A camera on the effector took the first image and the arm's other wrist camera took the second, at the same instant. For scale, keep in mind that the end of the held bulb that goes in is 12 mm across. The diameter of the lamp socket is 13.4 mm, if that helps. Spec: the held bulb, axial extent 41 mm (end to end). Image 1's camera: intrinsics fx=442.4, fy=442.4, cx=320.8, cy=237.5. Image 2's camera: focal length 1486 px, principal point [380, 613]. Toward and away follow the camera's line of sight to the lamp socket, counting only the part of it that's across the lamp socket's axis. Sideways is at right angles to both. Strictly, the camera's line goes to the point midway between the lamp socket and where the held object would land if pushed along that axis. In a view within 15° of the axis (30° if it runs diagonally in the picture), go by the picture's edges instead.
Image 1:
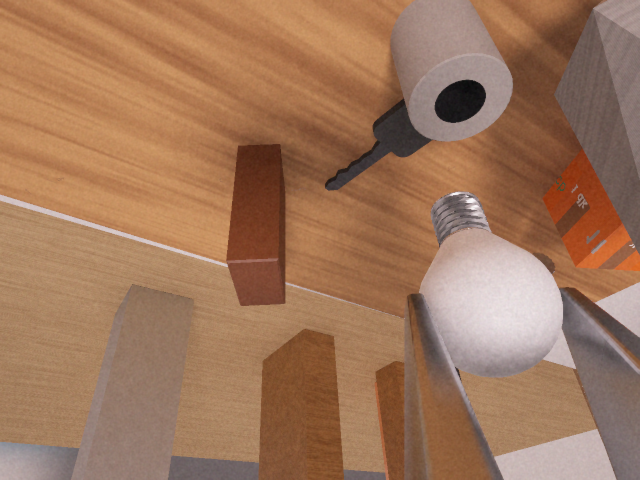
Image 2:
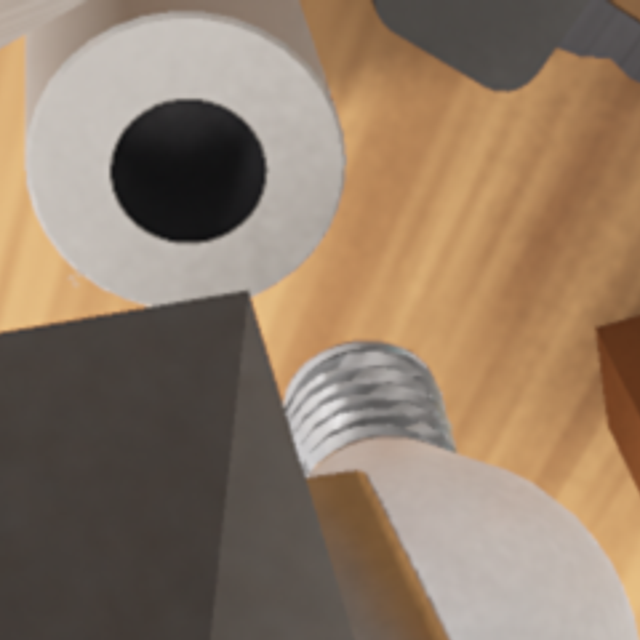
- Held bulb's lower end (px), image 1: [454, 207]
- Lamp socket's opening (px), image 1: [460, 102]
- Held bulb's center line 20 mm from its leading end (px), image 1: [476, 275]
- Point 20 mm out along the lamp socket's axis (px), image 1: [480, 152]
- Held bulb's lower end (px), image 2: [360, 402]
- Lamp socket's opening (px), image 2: [189, 173]
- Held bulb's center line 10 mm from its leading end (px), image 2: [378, 489]
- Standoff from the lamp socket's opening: 29.2 mm
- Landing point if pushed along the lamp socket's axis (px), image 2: [306, 210]
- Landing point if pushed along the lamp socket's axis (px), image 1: [430, 129]
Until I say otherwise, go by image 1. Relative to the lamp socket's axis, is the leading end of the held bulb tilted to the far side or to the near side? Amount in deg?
2° to the far side
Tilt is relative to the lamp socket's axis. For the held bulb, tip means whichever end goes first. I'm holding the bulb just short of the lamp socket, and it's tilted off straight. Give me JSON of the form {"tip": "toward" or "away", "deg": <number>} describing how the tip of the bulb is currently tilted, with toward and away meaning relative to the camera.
{"tip": "away", "deg": 2}
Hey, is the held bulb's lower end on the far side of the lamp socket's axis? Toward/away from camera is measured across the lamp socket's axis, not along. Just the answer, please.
Yes
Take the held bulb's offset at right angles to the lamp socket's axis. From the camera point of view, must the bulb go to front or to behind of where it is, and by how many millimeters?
To front, 5.0 mm
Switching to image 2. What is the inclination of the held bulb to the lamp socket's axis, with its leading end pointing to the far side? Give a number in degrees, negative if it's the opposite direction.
-1
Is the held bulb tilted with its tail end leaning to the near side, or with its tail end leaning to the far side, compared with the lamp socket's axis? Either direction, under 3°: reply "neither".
neither
